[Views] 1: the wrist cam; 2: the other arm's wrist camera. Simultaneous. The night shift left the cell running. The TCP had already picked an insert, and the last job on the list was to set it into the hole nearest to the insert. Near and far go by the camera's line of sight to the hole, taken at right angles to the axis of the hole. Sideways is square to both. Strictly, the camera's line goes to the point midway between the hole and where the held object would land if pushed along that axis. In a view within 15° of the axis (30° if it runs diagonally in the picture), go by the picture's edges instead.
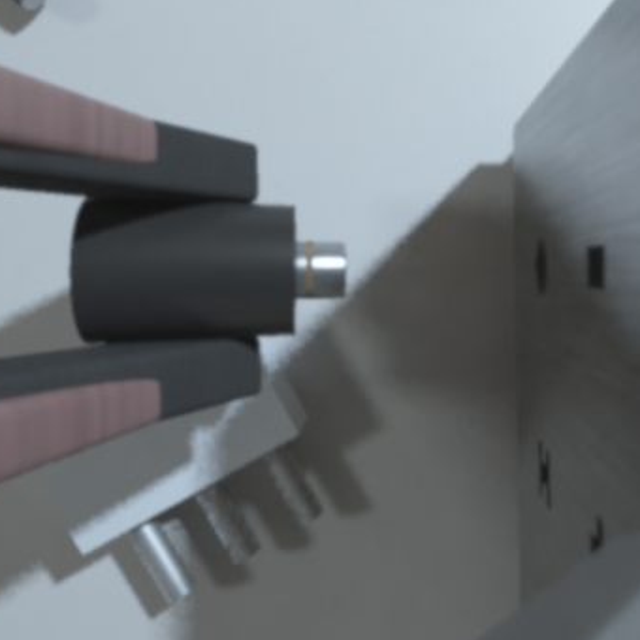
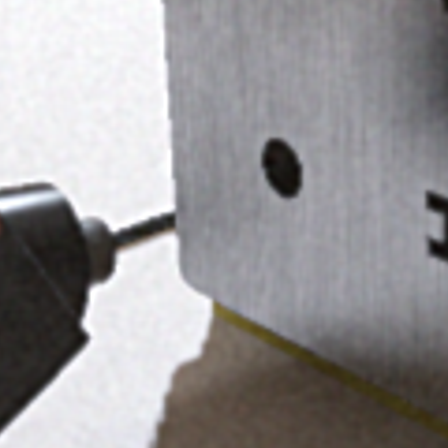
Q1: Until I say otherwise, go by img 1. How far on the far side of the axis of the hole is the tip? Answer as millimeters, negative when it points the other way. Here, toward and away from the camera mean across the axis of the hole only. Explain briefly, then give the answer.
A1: Img 1: tip at (344, 270), hole at (541, 267)
Img 2: tip at (99, 249), hole at (281, 168)
Let g be the gap along the axis, d the offset away from img 1's camera, and s the offset downward in img 1
s ≈ 0.0 mm
In img 1 it looks 27.9 mm out along the axis: 0.98 g + 0.19 d = 27.9
In img 2 it looks 1.2 mm across the axis (down is positive): 0.89 d + 0.46 s = 1.2
Solving: g = 28.2 mm, d = 1.3 mm
So: 1.3

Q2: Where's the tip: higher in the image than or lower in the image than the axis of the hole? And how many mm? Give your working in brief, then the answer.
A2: Tip at (344, 270), hole at (541, 267)
Gap along the axis ≈ 28.2 mm
Pushed straight in, it lands at (539, 267)
Its miss has a component of 0.1 px up in the image
Scale that way ≈ 6.73 px/mm
Offset = 0.1 / 6.73 = 0.0 mm
So: 0.0 mm

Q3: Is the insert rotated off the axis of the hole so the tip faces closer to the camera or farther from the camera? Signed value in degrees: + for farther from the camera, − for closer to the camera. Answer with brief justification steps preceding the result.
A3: If it were straight, the insert would be seen about 94° from end-on
It's seen about 86° from end-on
Its tail end leans 94 - 86 = 8° closer to the camera, so its tip points farther from the camera
So: 8

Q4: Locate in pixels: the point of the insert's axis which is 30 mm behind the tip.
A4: (101, 270)

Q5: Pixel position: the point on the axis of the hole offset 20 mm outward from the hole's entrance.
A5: (403, 269)

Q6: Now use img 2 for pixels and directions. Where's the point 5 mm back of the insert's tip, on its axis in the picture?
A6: (60, 258)

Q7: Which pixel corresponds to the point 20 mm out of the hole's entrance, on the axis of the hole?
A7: (157, 216)

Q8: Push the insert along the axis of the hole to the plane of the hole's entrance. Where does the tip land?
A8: (282, 177)

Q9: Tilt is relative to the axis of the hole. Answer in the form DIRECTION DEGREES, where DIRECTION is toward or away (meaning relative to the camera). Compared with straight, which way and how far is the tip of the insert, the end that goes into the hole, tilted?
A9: away 3

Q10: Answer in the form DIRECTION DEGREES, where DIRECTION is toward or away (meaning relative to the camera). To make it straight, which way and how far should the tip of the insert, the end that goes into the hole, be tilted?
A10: toward 3

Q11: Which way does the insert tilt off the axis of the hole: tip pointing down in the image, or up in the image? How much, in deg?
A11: Down, 8°
